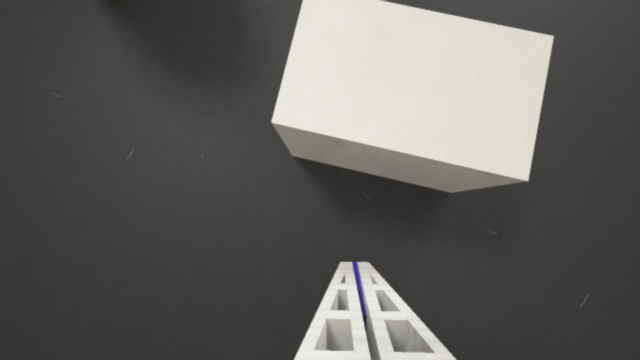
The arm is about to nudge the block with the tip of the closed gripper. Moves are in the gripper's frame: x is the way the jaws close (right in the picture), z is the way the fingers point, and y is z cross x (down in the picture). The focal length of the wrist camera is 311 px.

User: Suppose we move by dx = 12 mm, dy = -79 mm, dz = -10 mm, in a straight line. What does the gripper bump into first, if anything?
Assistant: The block

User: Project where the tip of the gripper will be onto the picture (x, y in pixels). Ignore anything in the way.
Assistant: [409, 45]

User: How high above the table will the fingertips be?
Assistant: 64 mm
